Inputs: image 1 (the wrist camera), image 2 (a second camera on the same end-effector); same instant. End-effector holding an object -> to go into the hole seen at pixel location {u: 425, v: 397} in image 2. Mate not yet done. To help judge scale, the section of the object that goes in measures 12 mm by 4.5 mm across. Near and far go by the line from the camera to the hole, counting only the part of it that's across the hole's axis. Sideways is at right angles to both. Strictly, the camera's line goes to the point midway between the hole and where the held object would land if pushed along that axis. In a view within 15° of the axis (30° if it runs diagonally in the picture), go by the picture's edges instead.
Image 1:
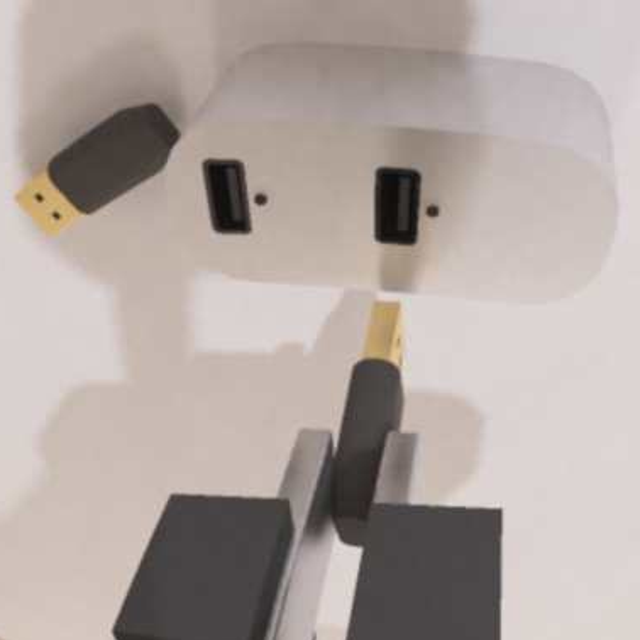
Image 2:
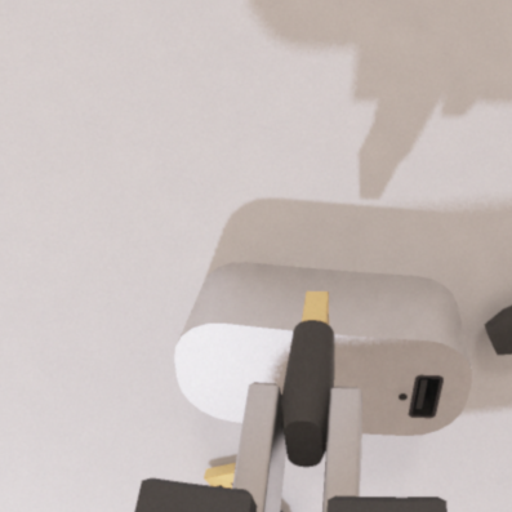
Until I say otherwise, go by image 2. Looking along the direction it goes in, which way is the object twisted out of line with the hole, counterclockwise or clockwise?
It's twisted 4° counterclockwise out of line.

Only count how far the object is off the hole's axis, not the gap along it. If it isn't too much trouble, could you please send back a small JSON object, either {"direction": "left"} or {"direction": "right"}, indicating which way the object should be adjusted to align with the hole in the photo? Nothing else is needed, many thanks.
{"direction": "right"}

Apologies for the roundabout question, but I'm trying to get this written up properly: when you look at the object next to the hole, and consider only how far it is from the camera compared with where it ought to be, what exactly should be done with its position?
Move it farther from the camera

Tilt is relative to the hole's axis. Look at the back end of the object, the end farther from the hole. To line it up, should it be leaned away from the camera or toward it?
Away

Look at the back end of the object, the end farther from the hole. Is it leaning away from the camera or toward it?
Toward it
